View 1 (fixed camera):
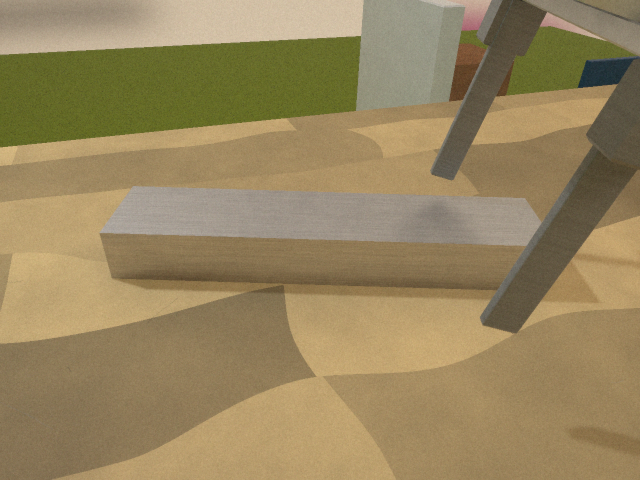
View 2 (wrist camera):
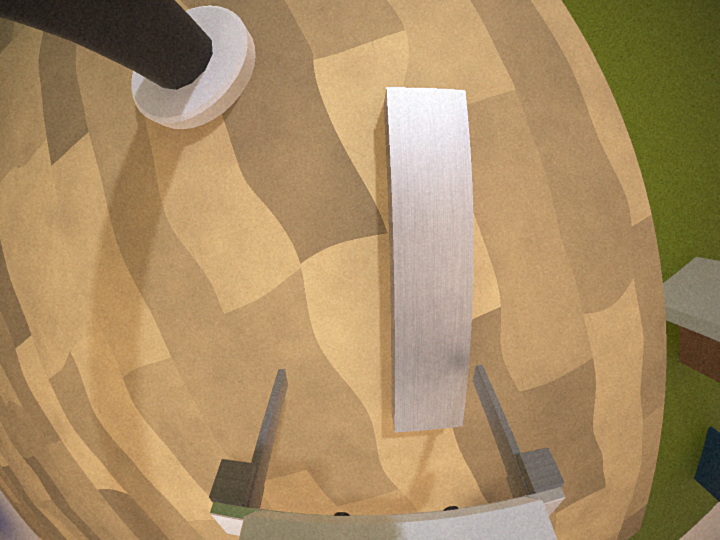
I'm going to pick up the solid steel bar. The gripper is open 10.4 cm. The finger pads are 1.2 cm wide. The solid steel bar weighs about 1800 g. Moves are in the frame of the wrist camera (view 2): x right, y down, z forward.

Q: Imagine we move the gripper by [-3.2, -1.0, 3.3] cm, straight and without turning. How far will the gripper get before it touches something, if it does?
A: About 1.2 cm

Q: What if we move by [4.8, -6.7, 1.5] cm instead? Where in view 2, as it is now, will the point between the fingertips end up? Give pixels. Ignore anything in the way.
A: [461, 255]

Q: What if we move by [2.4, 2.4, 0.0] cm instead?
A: [424, 414]

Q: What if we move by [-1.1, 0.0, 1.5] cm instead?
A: [360, 369]

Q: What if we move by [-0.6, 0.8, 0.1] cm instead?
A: [371, 389]

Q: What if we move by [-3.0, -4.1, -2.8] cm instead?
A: [318, 307]

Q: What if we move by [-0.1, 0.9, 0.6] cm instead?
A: [379, 388]
